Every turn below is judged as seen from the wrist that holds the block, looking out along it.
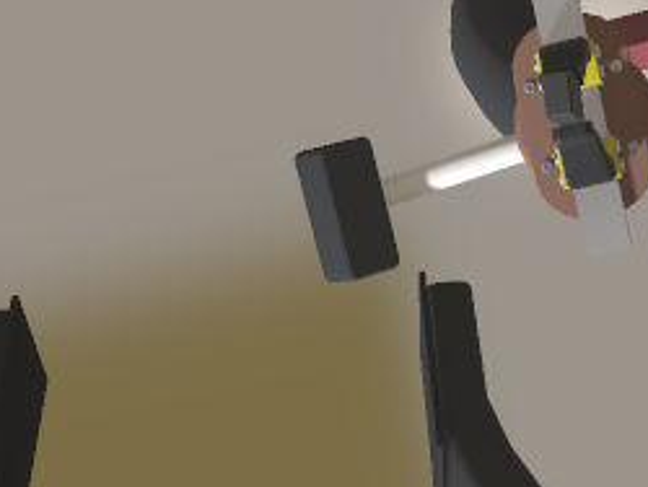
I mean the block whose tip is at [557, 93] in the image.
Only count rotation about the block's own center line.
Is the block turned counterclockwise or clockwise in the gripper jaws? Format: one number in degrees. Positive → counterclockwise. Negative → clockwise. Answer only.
+5.8
